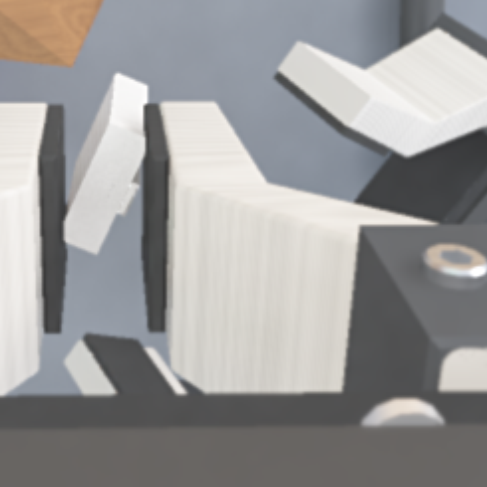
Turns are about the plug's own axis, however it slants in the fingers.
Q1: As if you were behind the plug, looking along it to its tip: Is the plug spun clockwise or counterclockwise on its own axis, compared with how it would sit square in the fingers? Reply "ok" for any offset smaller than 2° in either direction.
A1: clockwise
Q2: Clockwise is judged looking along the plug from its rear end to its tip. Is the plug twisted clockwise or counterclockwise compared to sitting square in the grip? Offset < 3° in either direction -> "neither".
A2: clockwise
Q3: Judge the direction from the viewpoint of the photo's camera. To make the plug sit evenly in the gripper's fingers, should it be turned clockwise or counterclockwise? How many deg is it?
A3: 23° counterclockwise
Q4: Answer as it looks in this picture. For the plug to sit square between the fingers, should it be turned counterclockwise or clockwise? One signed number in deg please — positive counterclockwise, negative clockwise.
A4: 23
